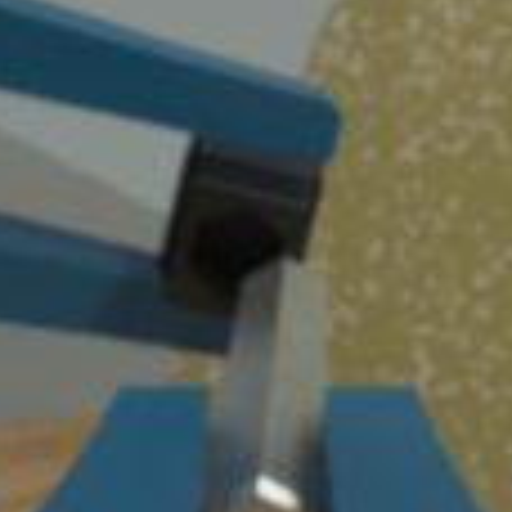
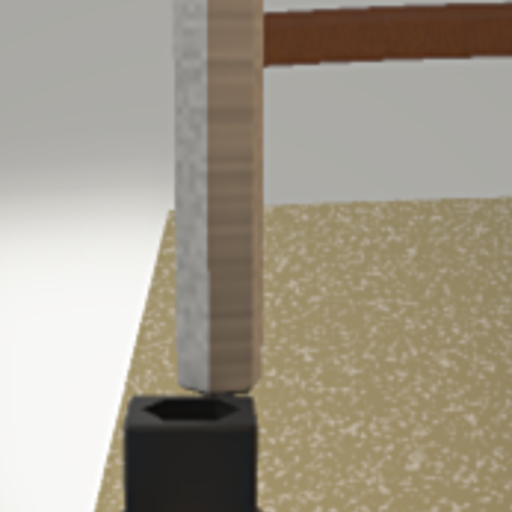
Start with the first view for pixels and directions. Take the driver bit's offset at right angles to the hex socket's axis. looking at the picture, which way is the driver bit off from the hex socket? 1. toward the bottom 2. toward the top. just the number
1

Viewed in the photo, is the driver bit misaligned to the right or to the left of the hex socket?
Right

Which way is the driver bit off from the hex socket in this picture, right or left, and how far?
Right, 4.6 mm

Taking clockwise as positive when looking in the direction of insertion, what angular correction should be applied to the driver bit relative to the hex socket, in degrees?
15°

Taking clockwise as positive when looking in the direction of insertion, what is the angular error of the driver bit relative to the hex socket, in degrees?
-15°

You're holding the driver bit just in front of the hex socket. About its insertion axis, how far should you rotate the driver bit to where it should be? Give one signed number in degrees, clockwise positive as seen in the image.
+15°
